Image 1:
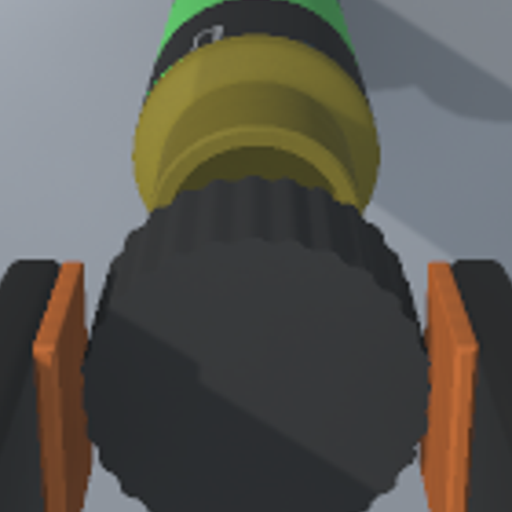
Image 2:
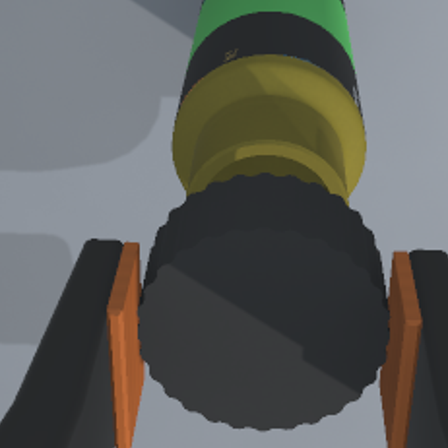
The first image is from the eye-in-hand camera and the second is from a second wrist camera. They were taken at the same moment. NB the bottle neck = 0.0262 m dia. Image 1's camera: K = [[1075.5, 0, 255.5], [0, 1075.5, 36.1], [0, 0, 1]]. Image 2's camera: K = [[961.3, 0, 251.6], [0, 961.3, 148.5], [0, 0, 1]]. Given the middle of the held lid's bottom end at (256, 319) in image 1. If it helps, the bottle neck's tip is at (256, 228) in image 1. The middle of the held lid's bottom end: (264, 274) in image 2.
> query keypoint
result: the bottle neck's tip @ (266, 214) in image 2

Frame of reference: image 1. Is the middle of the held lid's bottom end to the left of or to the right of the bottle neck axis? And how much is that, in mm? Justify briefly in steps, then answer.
Leading end at (256, 319), bottle neck at (256, 228)
Gap along the axis ≈ 18.5 mm
Pushed straight on, it lands at (256, 239)
Its miss has a component of 0.0 px to the left
Scale that way ≈ 8.24 px/mm
Offset = 0.0 / 8.24 = 0.0 mm
Answer: 0.0 mm

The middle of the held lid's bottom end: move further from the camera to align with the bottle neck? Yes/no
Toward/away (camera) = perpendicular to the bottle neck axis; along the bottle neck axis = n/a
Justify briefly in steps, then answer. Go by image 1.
Image 1: leading end at (256, 319), bottle neck at (256, 228)
Image 2: leading end at (264, 274), bottle neck at (266, 214)
Let g be the gap along the axis, d the offset away from image 1's camera, and s the offset to the right in image 1
s ≈ 0.0 mm
In image 1 it looks 9.5 mm out along the axis: 0.44 g + 0.9 d = 9.5
In image 2 it looks 8.4 mm out along the axis: 0.53 g - 0.85 d = 8.4
Solving: g = 18.4 mm, d = 1.6 mm
Answer: No

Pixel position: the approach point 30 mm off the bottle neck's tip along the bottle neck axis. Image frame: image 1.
(256, 370)

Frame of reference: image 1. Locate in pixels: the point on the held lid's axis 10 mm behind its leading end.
(256, 375)

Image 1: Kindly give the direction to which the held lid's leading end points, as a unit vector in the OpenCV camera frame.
[0.00, -0.28, 0.96]

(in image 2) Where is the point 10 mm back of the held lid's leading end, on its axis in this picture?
(263, 318)

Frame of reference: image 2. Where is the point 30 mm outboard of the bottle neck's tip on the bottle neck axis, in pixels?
(262, 334)

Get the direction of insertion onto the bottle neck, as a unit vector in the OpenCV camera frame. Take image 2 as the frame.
[0.03, -0.47, 0.88]

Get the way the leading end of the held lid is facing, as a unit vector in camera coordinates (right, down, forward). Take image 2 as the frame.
[0.03, -0.47, 0.88]

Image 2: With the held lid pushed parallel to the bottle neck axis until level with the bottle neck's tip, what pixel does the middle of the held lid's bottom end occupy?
(267, 206)

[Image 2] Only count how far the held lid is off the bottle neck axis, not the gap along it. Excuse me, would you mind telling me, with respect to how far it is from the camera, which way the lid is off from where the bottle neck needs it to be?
Too near the camera
